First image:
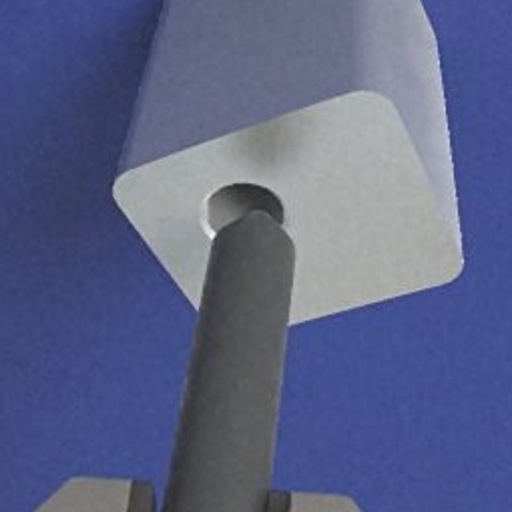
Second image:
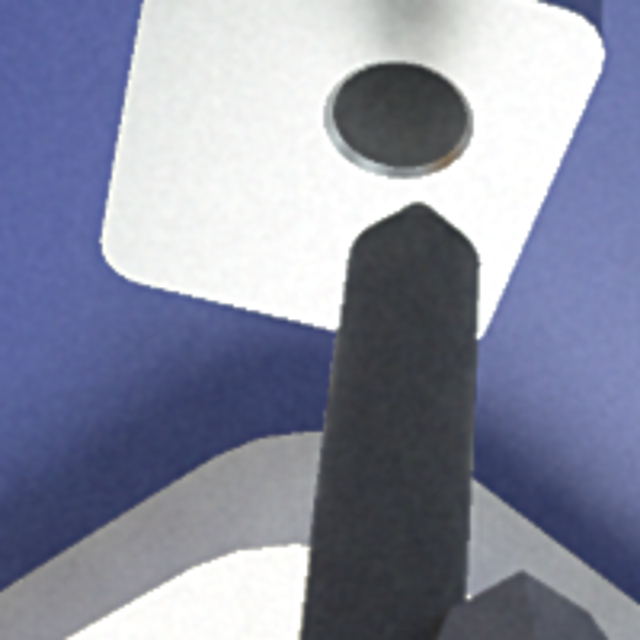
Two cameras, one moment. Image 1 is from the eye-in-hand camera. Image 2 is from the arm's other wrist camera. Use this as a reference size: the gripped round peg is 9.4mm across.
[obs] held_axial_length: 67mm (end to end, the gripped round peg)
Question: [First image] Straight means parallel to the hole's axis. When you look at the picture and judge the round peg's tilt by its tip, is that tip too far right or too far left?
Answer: The tip is too far right.

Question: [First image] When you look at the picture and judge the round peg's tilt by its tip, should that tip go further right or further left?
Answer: The tip should go further left.

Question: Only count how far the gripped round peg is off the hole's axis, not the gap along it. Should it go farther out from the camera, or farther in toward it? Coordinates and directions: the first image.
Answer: Farther out from the camera, 4 mm.

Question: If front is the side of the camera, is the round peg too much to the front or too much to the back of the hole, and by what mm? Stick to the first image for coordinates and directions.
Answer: Too much to the front, 4 mm.

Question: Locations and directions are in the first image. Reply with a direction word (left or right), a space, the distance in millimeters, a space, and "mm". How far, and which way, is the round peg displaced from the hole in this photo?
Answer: right 2 mm

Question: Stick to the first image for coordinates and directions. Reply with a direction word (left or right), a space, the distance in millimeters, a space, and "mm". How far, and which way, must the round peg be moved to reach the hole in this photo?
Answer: left 2 mm
